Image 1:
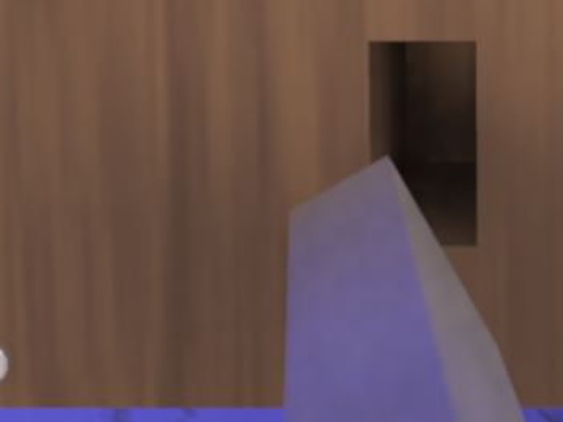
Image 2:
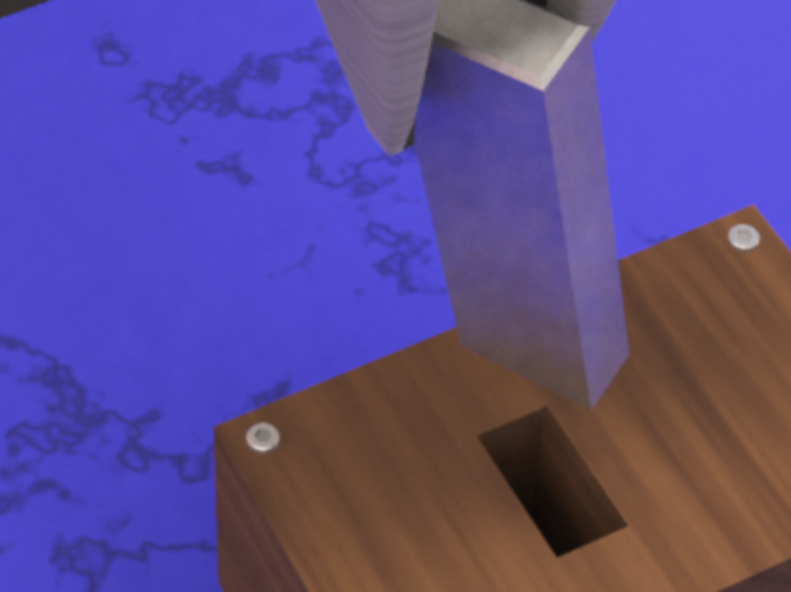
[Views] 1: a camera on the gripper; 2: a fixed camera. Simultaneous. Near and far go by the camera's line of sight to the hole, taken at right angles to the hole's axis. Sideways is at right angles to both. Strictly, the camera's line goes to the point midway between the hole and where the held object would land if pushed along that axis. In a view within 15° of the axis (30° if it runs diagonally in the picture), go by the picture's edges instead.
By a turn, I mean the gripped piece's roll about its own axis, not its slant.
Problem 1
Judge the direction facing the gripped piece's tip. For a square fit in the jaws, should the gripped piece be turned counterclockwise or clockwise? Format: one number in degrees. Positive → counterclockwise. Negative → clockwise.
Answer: 28

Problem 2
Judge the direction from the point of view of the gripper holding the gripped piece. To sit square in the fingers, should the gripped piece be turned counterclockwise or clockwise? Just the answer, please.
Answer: clockwise

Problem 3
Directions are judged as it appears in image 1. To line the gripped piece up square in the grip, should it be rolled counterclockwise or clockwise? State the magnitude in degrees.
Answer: clockwise, 28°

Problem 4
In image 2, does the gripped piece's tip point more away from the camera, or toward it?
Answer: away
